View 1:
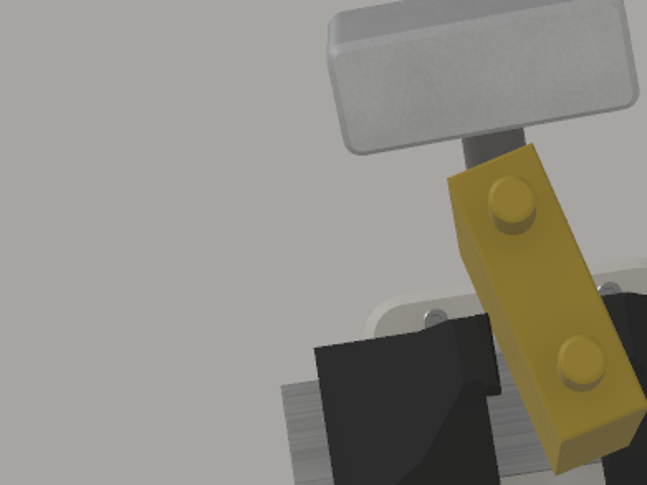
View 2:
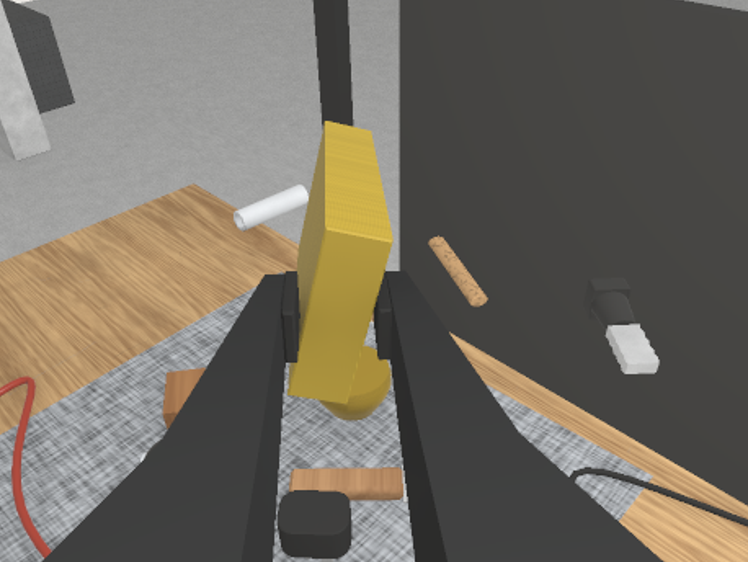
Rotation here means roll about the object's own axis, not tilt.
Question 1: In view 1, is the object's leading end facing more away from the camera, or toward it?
Toward
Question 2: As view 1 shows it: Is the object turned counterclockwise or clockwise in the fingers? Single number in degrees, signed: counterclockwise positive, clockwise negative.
13.8
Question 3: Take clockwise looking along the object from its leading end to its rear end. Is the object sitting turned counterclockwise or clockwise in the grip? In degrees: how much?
Counterclockwise, 13.8°
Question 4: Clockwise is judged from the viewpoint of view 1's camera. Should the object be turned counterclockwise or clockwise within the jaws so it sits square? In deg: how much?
Clockwise, 13.8°
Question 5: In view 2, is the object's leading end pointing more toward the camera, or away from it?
Away
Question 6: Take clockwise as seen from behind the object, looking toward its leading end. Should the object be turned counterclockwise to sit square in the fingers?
Yes
